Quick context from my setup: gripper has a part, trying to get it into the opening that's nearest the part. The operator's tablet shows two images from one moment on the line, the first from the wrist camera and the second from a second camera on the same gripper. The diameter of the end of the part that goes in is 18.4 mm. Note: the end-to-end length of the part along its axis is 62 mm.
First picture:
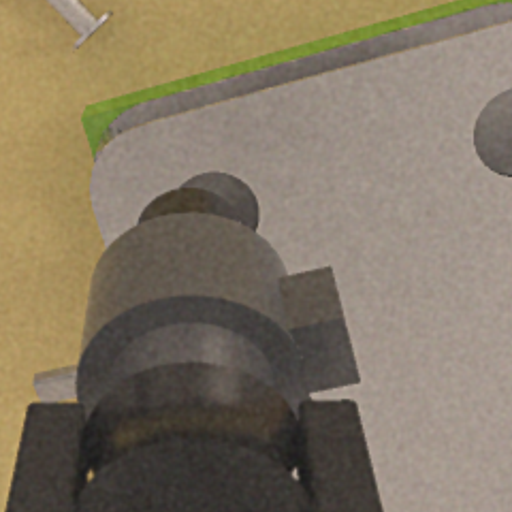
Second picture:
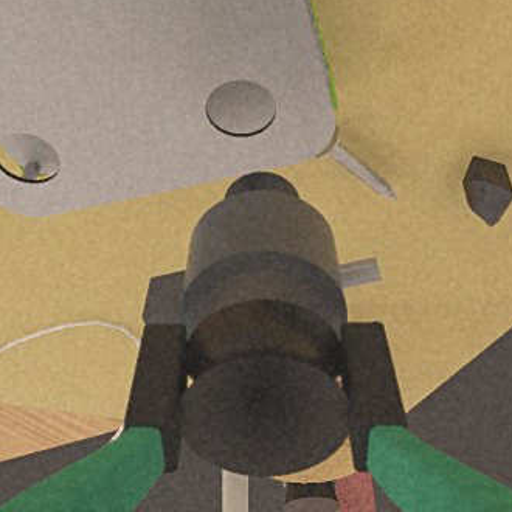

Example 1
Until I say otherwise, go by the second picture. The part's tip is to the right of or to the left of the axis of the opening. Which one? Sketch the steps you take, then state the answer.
Tip at (261, 202), opening at (240, 109)
Gap along the axis ≈ 27.6 mm
Pushed straight in, it lands at (261, 131)
Its miss has a component of 21.0 px to the right
Scale that way ≈ 3.71 px/mm
Offset = 21.0 / 3.71 = 5.7 mm
Final answer: Right
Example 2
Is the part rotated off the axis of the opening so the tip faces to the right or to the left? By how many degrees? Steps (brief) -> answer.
Tip at (261, 202)
50 mm back along its center line: (263, 362)
If it were straight, that would be at (262, 397)
The difference has a component of 0.4 px to the right
At about 5.7 px/mm, that's 0.4 / 5.7 = 0.1 mm
Its rear end leans asin(0.1 / 50) = 0° that way
Final answer: 0°
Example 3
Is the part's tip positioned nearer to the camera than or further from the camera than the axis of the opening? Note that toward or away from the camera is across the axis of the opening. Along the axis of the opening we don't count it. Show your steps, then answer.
The second picture: tip at (261, 202), opening at (240, 109)
The first picture: tip at (189, 230), opening at (213, 215)
Let g be the gap along the axis, d the offset away from the second picture's camera, and s the offset to the right in the second picture
s ≈ 5.7 mm
In the second picture it looks 22.1 mm out along the axis: 0.59 g + 0.81 d - 0.02 s = 22.1
In the first picture it looks 2.2 mm out along the axis: 0.35 g - 0.93 d - 0.13 s = 2.2
Solving: g = 27.7 mm, d = 7.3 mm
Final answer: Further
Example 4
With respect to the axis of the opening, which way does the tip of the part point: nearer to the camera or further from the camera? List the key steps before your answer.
If it were straight, the part would be seen about 44° from end-on
It's seen about 33° from end-on
Its rear end leans 44 - 33 = 11° nearer to the camera, so its tip points further from the camera
Final answer: Further
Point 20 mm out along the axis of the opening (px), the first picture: (218, 253)
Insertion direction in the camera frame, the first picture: [0.01, -0.28, 0.96]
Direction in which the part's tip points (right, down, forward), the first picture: [0.01, -0.46, 0.89]
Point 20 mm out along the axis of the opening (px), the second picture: (238, 158)
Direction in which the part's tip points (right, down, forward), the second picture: [0.01, -0.46, 0.89]
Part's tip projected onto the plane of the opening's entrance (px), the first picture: (187, 181)
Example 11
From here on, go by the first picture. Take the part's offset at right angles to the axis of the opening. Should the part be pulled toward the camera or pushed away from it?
pushed
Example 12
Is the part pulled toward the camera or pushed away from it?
pulled
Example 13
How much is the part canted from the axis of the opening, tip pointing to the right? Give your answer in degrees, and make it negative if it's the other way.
1
